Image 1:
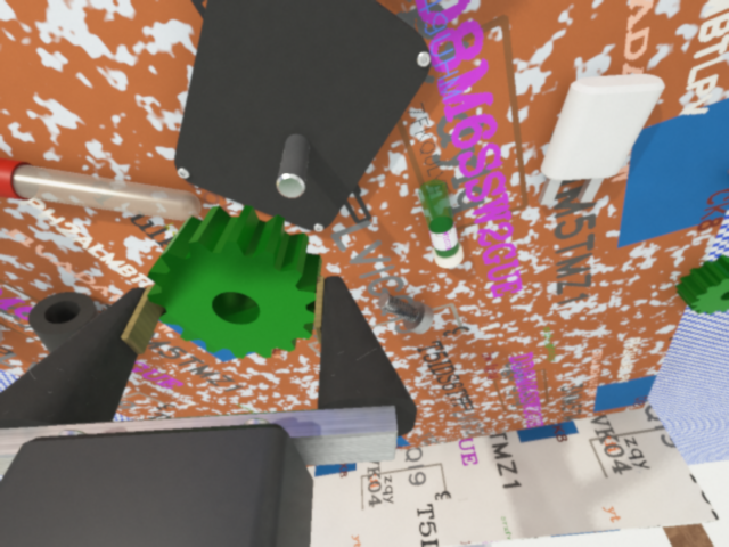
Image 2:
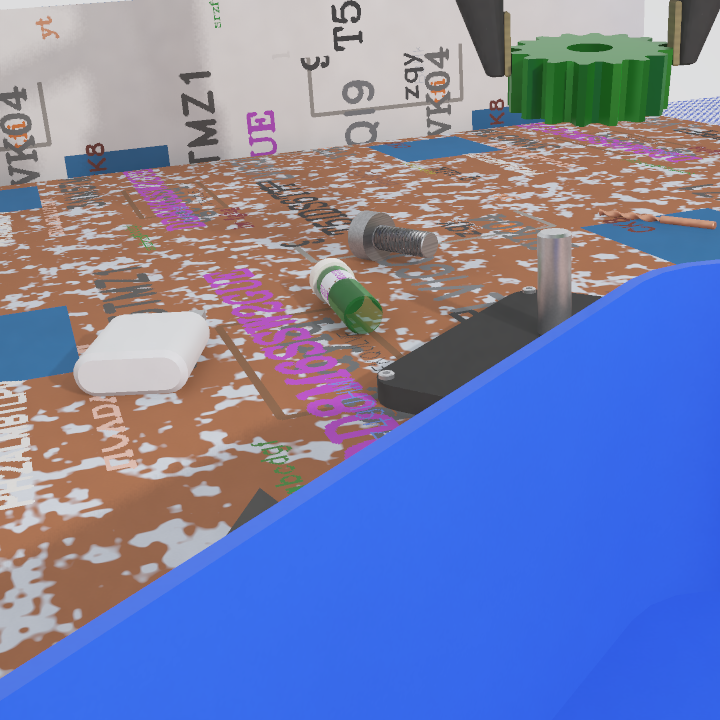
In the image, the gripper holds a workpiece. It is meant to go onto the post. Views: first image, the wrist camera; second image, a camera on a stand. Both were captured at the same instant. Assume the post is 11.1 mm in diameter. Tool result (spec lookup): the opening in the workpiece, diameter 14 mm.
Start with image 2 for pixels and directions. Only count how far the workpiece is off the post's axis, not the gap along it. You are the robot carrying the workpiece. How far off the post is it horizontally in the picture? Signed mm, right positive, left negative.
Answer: +9.8 mm
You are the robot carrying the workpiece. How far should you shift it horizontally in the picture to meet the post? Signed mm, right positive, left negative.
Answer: -9.8 mm
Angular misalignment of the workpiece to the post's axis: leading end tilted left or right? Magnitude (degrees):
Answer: 3° left
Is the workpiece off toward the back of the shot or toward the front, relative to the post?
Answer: Toward the back
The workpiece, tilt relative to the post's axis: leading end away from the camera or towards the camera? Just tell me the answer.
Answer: away
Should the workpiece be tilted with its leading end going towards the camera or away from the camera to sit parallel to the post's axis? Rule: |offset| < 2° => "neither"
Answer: towards
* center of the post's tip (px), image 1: [290, 187]
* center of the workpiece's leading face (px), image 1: [250, 269]
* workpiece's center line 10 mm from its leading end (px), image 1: [243, 290]
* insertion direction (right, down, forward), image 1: [-0.04, -0.73, 0.68]
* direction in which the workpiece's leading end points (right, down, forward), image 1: [-0.01, -0.65, 0.76]
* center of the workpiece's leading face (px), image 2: [586, 106]
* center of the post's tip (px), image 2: [554, 231]
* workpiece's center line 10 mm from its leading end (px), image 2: [588, 74]
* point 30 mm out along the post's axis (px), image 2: [554, 138]
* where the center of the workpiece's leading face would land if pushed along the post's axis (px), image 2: [584, 225]
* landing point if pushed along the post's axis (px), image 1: [267, 201]
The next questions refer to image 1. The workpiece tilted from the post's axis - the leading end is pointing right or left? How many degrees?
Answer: 4° right
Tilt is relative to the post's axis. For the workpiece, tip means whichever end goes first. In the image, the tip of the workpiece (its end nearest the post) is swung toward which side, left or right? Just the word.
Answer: right
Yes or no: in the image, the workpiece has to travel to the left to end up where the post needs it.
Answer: No
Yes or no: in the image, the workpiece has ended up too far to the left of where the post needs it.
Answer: Yes
